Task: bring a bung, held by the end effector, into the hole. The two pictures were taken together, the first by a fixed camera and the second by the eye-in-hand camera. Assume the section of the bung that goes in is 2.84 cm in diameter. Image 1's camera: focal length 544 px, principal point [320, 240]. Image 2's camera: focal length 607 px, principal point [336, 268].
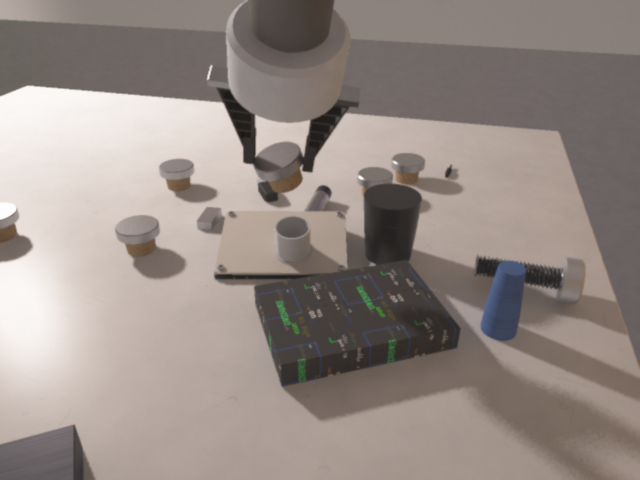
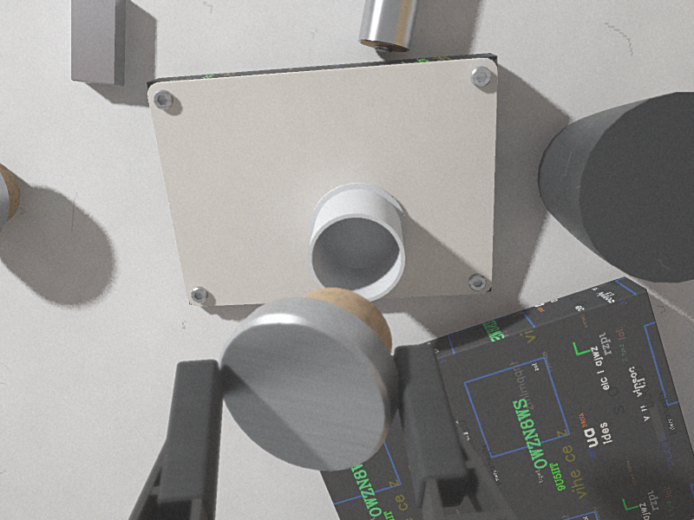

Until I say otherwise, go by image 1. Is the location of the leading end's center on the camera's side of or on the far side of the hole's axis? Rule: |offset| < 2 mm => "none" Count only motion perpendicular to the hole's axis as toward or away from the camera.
none
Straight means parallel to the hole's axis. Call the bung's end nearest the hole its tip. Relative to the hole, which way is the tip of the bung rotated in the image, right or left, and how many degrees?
Right, 17 degrees
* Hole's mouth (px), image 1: [292, 227]
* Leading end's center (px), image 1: [287, 182]
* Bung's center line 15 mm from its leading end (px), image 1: [281, 168]
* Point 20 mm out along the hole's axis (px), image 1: [291, 209]
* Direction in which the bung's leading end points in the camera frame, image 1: [0.28, 0.70, 0.66]
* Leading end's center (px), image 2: [340, 335]
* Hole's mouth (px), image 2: [356, 259]
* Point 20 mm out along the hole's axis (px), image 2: [354, 286]
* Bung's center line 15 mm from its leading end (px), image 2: [318, 368]
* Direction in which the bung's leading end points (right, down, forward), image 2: [0.34, -0.41, 0.85]
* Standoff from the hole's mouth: 4.87 cm
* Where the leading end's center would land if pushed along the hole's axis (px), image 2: [347, 260]
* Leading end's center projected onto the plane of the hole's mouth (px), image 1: [289, 227]
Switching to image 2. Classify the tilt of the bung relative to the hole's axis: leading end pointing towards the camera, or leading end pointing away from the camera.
Towards
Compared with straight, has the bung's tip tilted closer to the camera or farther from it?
Closer to the camera.
